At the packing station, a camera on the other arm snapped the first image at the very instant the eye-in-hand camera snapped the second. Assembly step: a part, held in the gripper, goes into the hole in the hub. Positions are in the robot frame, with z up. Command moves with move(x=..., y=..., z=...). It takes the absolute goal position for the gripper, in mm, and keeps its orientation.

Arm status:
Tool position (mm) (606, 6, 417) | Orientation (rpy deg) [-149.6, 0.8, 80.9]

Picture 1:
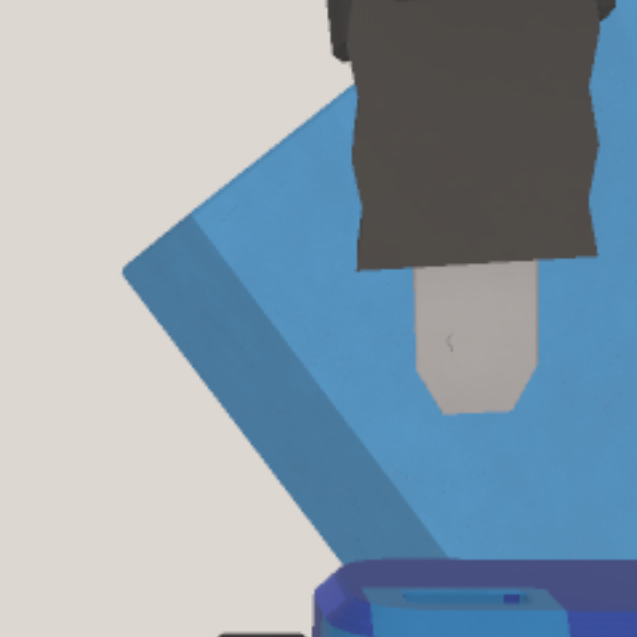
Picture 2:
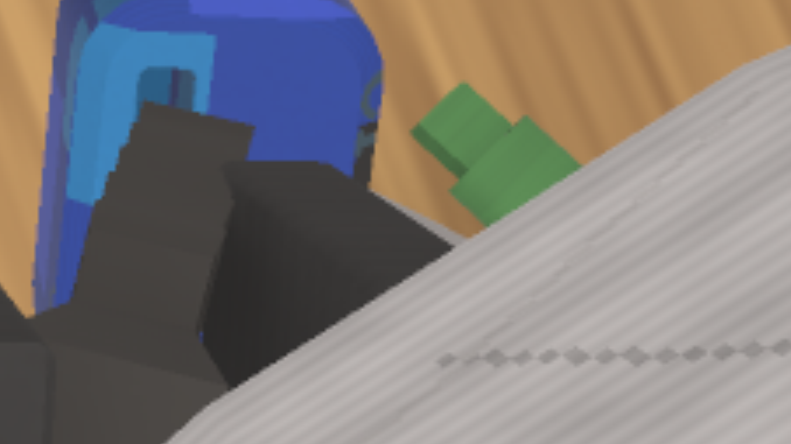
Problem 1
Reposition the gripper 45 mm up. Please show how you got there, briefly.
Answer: Now at (606, 6, 417)
Move by (0, 0, 45)
x: 606 + 0 = 606
y: 6 + 0 = 6
z: 417 + 45 = 462
Final answer: move(x=606, y=6, z=462)
